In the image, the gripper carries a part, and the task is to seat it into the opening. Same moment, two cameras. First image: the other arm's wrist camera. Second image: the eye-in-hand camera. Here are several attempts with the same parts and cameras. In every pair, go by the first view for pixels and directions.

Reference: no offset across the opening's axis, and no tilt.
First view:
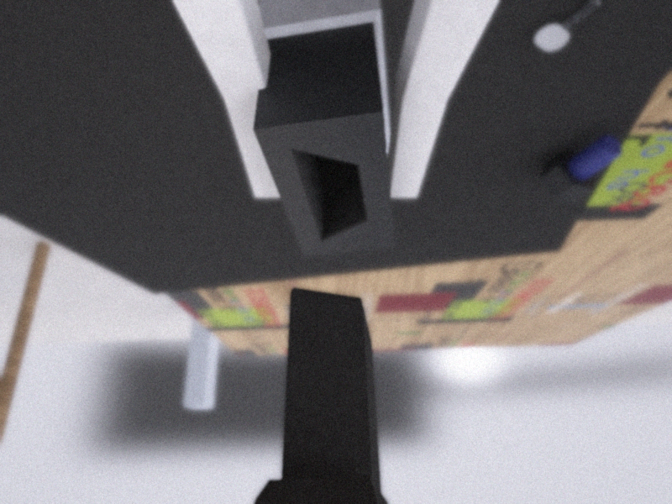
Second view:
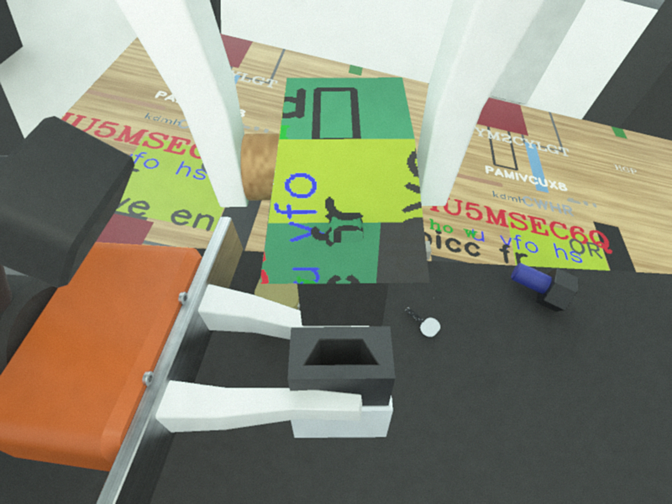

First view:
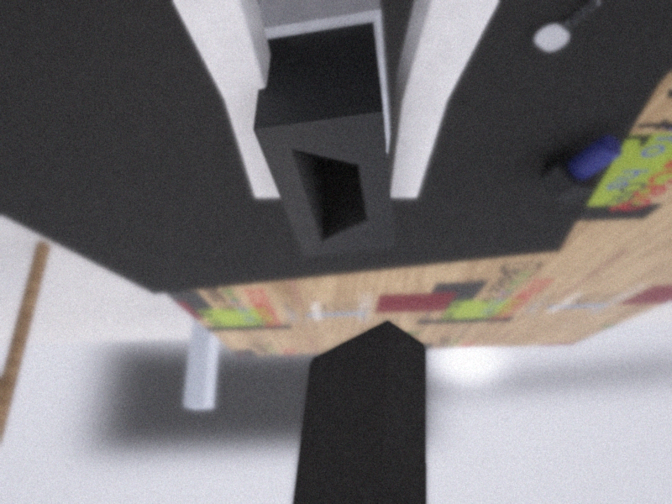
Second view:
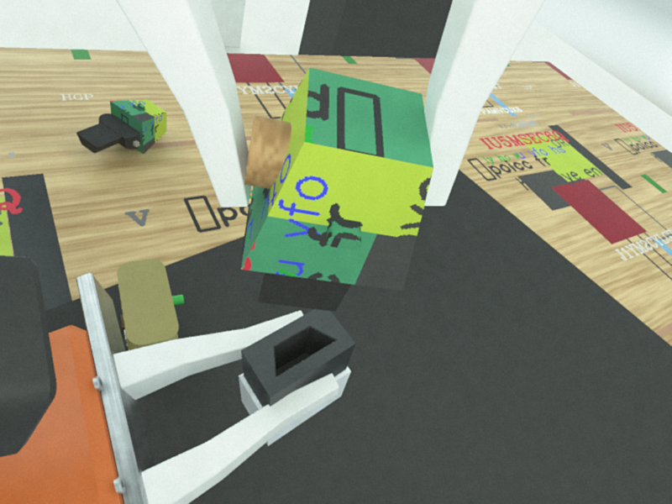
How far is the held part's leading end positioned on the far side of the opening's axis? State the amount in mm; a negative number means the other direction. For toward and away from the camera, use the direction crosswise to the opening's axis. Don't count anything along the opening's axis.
0
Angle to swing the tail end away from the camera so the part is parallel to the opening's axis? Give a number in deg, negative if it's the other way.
-4.8
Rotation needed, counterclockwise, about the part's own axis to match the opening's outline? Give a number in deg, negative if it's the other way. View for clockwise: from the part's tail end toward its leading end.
35.5
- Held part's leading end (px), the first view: (370, 347)
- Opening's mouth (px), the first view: (335, 198)
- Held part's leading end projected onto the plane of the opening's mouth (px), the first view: (361, 196)
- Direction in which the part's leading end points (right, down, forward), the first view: [0.09, -0.87, 0.48]

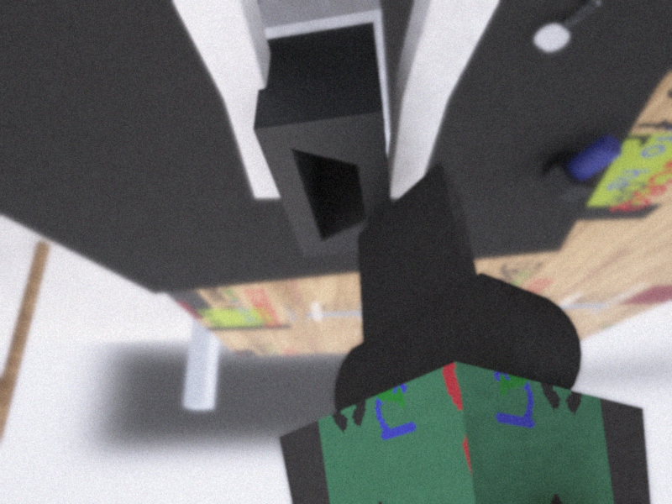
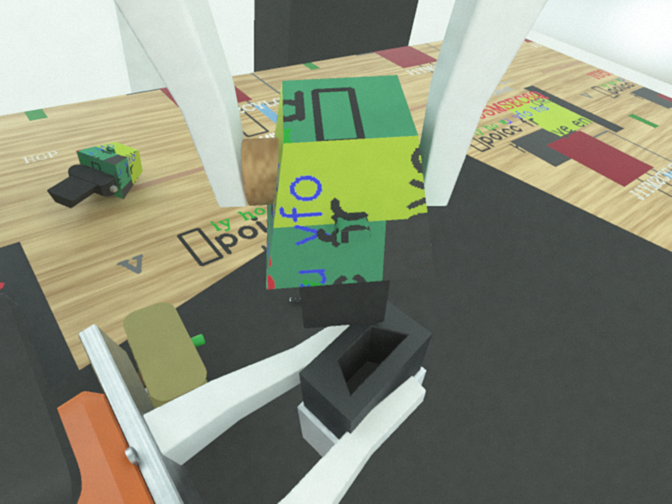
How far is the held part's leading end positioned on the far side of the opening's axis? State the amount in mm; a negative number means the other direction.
4
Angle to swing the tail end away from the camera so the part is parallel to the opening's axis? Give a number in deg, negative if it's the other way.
0.2
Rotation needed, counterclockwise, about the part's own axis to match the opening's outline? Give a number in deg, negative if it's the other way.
41.4
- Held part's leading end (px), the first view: (413, 208)
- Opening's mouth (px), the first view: (335, 198)
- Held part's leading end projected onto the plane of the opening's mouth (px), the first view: (413, 205)
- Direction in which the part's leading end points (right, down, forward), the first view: [-0.01, -0.83, 0.56]

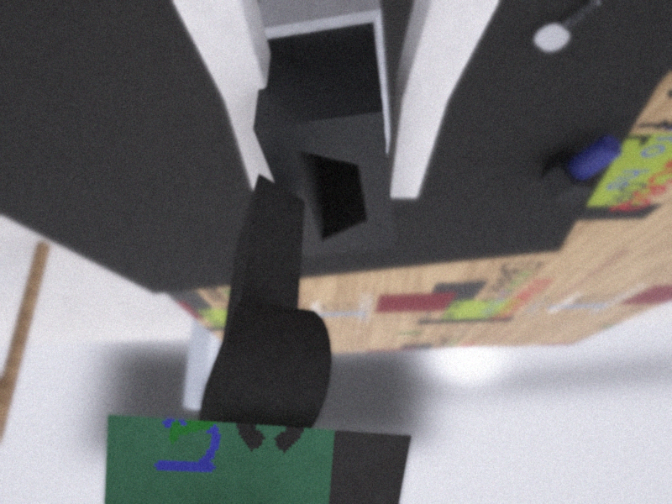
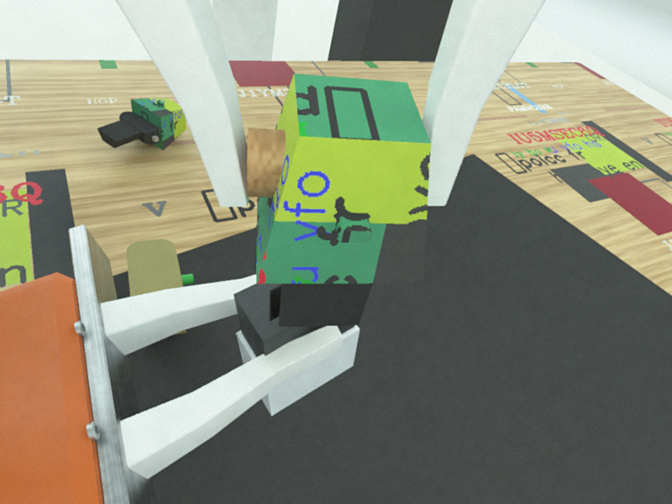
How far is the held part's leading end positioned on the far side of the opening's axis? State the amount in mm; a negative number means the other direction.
3
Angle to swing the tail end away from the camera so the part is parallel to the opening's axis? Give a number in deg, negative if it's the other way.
-4.6
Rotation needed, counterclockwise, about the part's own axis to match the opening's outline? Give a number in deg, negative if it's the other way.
28.2
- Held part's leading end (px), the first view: (270, 216)
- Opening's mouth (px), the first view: (335, 198)
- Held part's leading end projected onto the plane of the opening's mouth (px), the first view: (271, 205)
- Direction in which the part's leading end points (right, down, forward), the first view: [0.02, -0.87, 0.49]

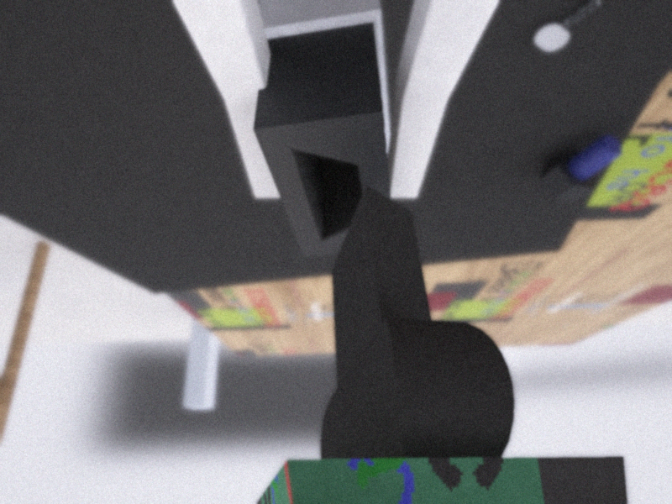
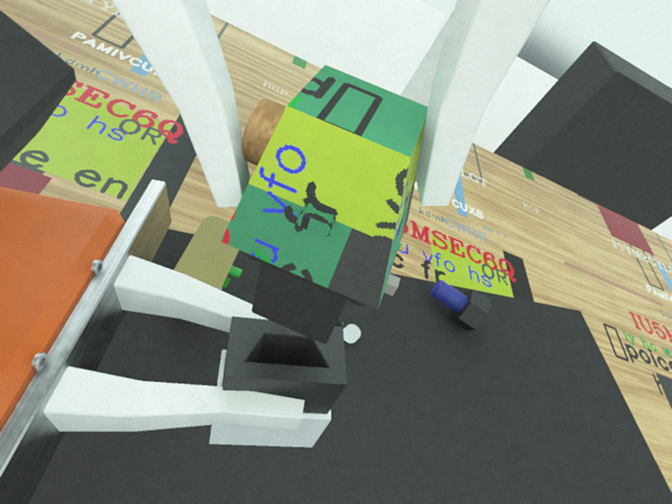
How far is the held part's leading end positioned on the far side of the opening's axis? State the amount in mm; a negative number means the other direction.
-1
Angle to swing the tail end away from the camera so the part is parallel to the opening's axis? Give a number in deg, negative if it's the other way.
0.4
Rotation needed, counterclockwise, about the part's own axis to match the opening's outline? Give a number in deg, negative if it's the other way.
21.7
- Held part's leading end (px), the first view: (371, 233)
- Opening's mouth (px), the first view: (335, 198)
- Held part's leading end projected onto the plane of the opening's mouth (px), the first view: (368, 194)
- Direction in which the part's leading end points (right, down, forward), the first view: [-0.05, -0.83, 0.56]
